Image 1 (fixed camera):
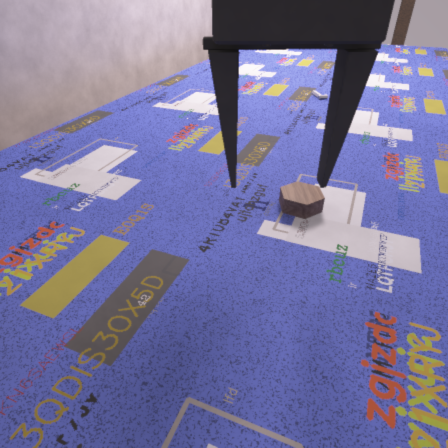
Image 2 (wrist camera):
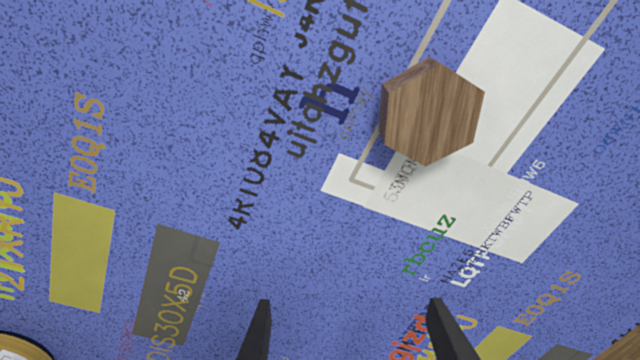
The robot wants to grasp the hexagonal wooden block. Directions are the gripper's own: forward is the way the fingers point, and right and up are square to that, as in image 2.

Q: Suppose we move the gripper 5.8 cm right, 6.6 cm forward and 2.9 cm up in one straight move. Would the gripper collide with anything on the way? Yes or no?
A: Yes
